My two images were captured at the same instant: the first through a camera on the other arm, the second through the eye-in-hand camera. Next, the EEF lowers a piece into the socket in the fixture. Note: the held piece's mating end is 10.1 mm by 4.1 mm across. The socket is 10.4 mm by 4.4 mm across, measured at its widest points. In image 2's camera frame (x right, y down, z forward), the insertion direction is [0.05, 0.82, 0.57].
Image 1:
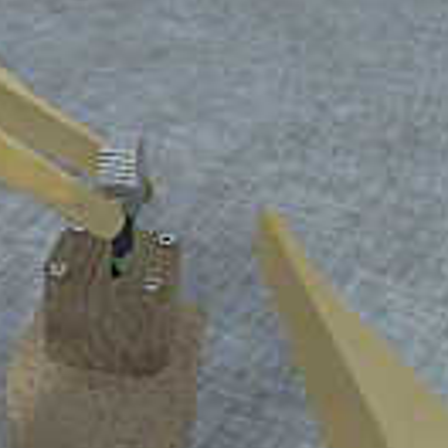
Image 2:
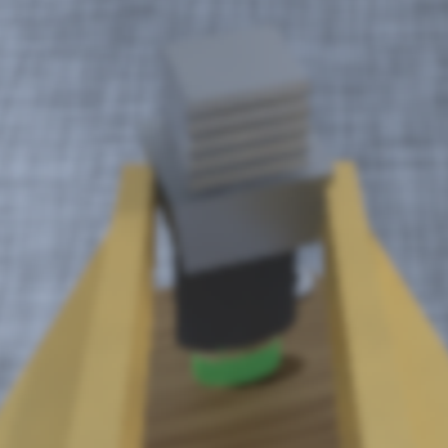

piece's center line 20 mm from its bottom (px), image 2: [235, 237]
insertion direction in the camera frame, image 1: [0.00, 0.87, 0.49]
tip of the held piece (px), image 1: [123, 262]
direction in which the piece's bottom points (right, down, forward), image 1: [0.04, 0.86, 0.51]
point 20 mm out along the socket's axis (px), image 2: [256, 237]
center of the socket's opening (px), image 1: [117, 268]
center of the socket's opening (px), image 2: [263, 371]
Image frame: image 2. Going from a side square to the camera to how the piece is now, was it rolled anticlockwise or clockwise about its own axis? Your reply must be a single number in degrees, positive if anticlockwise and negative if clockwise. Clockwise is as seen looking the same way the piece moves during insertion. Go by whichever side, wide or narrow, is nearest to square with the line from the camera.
+17
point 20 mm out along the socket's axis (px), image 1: [119, 212]
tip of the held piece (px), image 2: [236, 369]
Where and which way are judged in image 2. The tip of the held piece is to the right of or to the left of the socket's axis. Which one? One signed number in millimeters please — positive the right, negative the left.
-3.0
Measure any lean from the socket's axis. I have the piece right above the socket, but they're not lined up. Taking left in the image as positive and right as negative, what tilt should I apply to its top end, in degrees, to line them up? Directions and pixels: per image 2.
2°
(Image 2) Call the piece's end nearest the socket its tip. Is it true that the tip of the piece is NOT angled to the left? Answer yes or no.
no
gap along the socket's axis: 0.3 mm
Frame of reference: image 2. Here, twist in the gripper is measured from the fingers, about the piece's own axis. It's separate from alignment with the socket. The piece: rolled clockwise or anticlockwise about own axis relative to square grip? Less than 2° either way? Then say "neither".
anticlockwise
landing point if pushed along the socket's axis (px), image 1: [122, 263]
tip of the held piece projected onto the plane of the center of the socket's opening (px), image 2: [237, 371]
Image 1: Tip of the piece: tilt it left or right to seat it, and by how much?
Left by 2°
